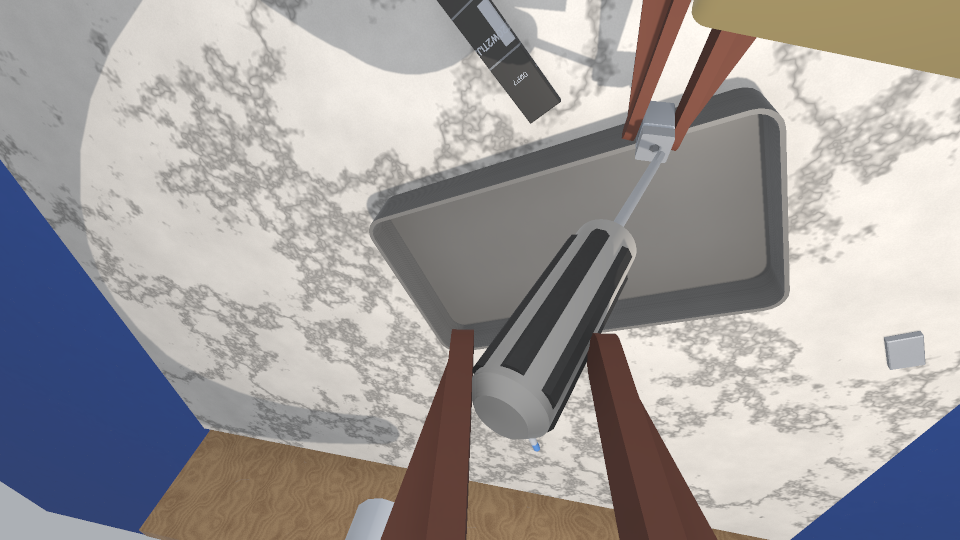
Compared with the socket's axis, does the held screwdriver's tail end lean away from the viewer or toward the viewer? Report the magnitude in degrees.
19° toward
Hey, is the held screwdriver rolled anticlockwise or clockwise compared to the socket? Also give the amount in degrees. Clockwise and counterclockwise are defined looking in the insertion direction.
Unclear from this view: somewhere between 10° clockwise and 24° anticlockwise. A closer look or another angle would help.
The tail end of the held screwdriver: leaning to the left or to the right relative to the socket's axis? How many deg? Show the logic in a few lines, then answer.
Leading end at (660, 154)
50 mm back along its center line: (625, 212)
If it were straight, that would be at (659, 252)
The difference has a component of 33.7 px to the left
At about 3.23 px/mm, that's 33.7 / 3.23 = 10.4 mm
Its tail end leans asin(10.4 / 50) = 12° that way, so its leading end points to the right
Final answer: 12° left
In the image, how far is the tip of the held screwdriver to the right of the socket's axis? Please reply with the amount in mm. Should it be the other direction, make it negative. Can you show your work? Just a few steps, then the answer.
Leading end at (660, 154), socket at (654, 148)
Gap along the axis ≈ 3.7 mm
Pushed straight in, it lands at (661, 148)
Its miss has a component of 6.7 px to the right
Scale that way ≈ 2.67 px/mm
Offset = 6.7 / 2.67 = 2.5 mm
Final answer: 2.5
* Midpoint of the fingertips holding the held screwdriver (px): (531, 338)
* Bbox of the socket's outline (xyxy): [649, 144, 659, 152]
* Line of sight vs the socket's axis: 39°
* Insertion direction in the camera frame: [0.23, -0.80, 0.55]
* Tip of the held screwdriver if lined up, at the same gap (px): (654, 154)
